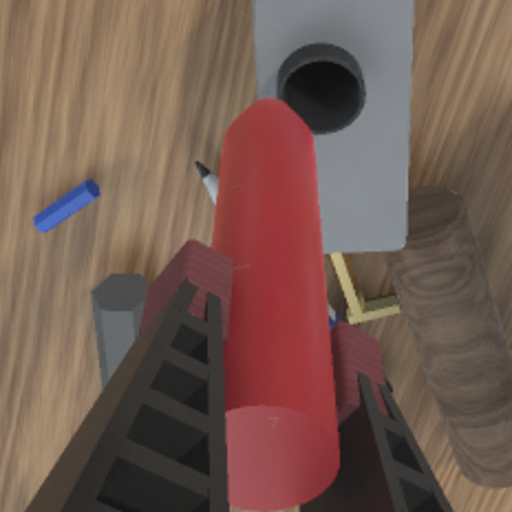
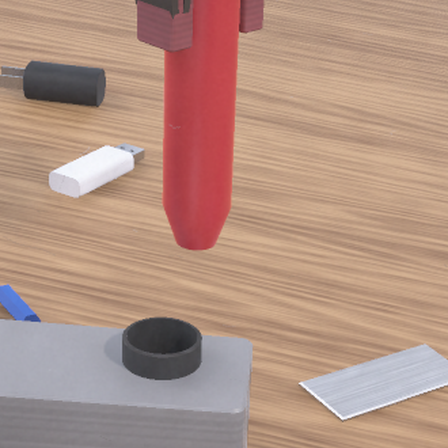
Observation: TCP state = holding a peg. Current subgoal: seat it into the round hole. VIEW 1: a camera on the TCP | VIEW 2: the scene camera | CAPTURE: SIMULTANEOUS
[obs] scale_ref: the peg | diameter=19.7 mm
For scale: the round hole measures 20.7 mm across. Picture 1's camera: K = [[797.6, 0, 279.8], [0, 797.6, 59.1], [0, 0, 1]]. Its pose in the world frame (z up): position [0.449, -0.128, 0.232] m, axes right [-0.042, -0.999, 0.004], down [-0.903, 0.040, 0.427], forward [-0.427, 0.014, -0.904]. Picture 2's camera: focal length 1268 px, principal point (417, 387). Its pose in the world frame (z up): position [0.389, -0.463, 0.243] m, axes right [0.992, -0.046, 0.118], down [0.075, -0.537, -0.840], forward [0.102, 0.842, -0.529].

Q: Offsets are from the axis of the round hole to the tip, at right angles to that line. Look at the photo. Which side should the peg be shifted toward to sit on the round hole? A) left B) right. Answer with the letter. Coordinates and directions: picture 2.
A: A

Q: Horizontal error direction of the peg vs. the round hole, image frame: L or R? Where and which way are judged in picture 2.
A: R

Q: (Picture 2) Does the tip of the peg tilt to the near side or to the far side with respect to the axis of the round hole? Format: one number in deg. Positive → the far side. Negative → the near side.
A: 0

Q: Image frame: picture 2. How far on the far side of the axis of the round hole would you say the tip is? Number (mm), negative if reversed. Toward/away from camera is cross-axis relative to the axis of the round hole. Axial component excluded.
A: +12.2

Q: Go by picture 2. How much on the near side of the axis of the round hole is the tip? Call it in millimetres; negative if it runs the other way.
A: -12.2
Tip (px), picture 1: (269, 120)
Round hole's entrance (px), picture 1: (321, 96)
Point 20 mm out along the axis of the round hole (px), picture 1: (325, 136)
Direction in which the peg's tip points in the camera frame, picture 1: [0.00, -0.43, 0.90]
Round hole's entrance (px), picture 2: (162, 335)
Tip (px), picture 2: (195, 241)
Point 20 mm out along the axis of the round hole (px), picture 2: (163, 276)
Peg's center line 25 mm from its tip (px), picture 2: (198, 162)
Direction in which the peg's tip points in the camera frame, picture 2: [-0.12, 0.84, 0.53]
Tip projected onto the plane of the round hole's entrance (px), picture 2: (193, 316)
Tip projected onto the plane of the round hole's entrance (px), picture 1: (270, 71)

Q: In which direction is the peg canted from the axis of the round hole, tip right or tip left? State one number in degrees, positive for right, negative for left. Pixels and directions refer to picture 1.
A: 0

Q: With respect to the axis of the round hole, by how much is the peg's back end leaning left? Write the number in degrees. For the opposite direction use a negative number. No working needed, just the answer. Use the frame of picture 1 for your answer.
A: 0
